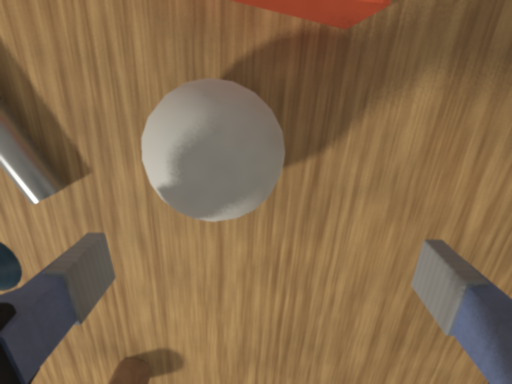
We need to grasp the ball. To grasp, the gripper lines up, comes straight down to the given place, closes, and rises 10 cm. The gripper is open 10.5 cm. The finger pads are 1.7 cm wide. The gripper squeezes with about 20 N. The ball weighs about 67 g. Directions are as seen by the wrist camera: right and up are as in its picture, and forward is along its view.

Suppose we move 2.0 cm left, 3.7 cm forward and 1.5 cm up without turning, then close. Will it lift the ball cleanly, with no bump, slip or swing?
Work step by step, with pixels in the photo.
Open fingertips: (109, 207) and (328, 211)
Their height above the table: 2.9 cm
Way in: clear.
The fingers overlap it by 2.3 cm from their tips.
They only catch its edge, so the first finger pushes it aside.
Answer: No
